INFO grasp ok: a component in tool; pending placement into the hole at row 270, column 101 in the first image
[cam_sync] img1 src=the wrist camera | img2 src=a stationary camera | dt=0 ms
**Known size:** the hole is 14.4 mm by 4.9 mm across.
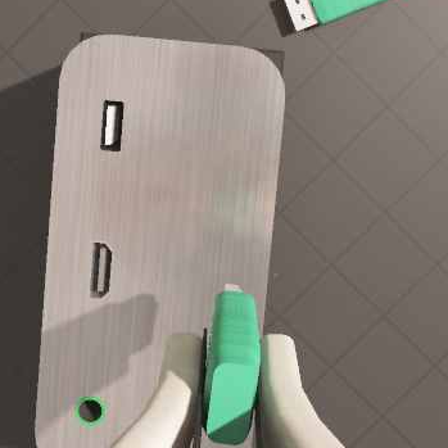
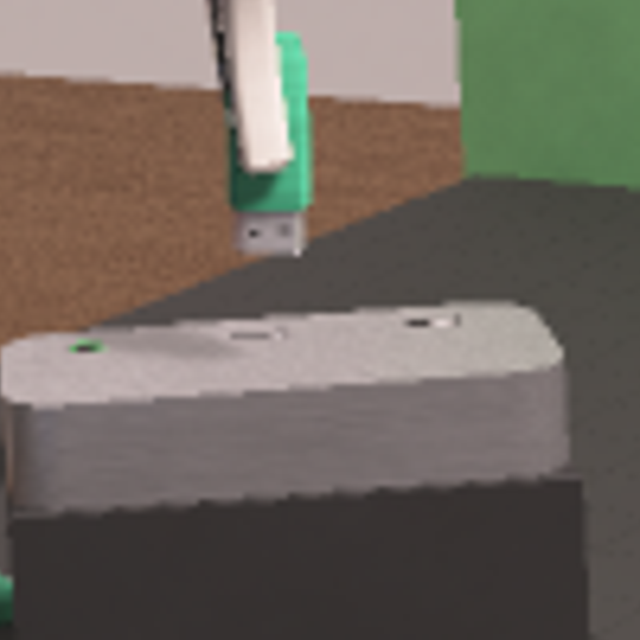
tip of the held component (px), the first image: [231, 316]
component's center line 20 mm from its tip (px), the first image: [231, 349]
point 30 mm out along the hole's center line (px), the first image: [74, 312]
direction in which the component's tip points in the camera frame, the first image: [-0.02, -0.04, 1.00]
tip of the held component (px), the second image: [269, 250]
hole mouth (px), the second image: [259, 335]
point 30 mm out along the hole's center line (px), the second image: [251, 197]
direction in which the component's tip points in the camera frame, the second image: [0.02, 0.99, 0.12]
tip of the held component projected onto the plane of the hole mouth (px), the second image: [276, 376]
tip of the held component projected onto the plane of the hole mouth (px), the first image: [231, 279]
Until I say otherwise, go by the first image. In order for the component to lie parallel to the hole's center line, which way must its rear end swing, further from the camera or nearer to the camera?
further
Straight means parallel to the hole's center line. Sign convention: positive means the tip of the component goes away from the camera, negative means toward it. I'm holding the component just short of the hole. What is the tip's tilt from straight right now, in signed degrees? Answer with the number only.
2.5
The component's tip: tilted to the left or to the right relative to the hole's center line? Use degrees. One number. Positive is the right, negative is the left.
1.0
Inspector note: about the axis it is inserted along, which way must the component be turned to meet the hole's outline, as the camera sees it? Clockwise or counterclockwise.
counterclockwise
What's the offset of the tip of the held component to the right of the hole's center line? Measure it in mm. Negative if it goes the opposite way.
32.2
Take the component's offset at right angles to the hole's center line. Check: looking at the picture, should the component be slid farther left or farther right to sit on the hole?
Farther left
